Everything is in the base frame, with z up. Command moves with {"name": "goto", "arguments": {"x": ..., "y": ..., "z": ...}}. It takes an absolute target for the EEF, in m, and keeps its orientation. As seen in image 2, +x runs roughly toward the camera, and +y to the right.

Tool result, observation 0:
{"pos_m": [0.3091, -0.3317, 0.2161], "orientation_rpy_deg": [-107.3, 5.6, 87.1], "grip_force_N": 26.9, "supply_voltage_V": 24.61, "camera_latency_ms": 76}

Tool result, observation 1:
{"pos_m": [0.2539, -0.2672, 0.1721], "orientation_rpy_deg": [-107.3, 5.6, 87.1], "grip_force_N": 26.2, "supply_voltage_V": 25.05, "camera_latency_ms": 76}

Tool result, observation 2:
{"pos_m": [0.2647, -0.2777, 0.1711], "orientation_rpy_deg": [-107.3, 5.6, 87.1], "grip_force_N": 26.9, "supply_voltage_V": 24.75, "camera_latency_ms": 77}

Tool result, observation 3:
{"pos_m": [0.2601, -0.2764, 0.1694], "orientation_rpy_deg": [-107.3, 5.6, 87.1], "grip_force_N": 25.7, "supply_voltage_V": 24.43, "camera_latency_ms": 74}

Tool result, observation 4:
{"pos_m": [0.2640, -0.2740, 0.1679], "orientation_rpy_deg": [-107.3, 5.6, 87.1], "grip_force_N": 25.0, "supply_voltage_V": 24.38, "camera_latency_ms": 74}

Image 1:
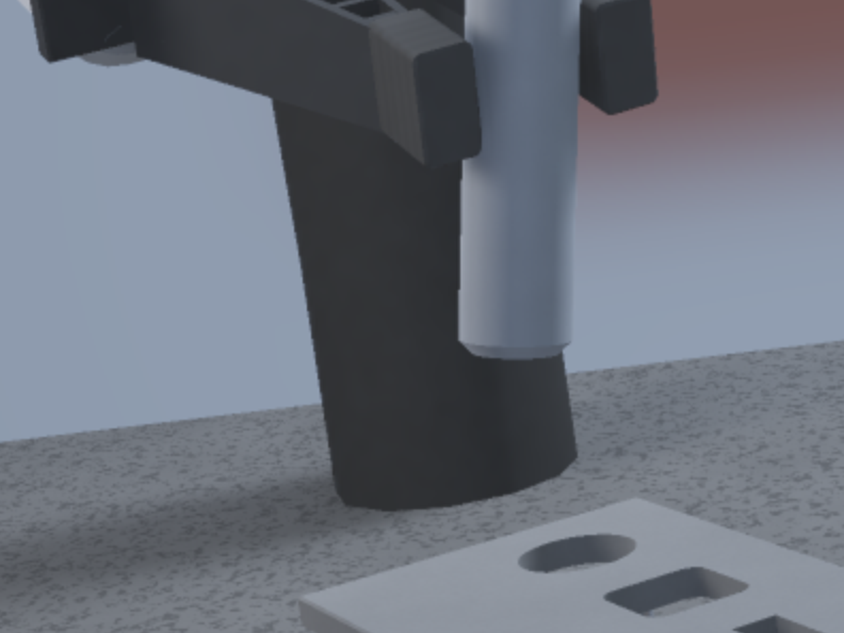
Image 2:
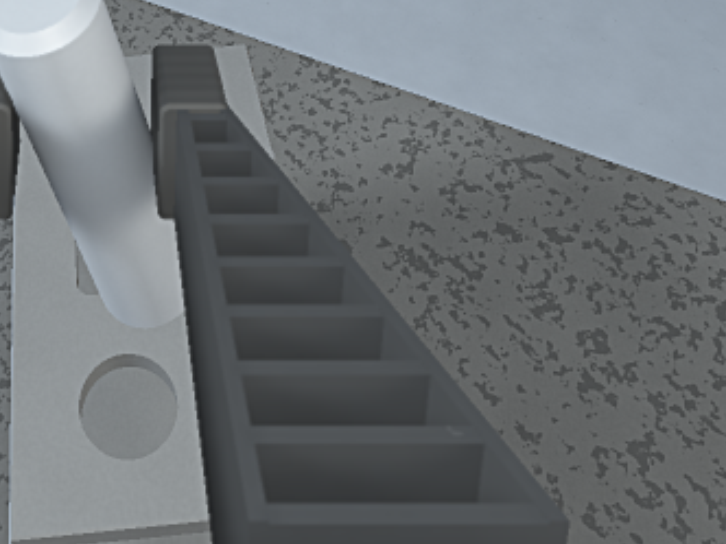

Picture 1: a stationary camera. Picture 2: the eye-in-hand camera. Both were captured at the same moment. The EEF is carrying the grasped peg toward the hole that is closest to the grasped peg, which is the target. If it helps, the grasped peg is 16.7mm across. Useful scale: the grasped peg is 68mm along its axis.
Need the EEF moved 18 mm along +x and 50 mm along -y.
{"name": "goto", "arguments": {"x": 0.2820, "y": -0.3240, "z": 0.1679}}

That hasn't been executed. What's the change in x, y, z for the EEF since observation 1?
[0.0101, -0.0068, -0.0042]

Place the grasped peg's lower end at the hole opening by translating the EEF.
{"name": "goto", "arguments": {"x": 0.2663, "y": -0.2806, "z": 0.1350}}
